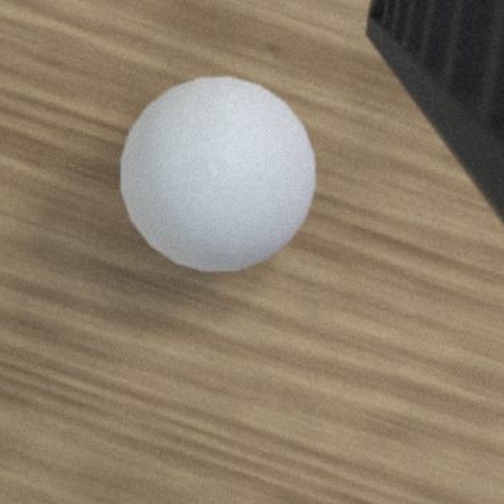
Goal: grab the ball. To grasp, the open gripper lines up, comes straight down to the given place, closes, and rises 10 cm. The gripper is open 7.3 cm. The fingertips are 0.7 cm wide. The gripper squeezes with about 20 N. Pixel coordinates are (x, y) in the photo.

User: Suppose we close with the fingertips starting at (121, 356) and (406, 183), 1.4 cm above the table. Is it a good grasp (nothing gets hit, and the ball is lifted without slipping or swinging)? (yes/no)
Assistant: no
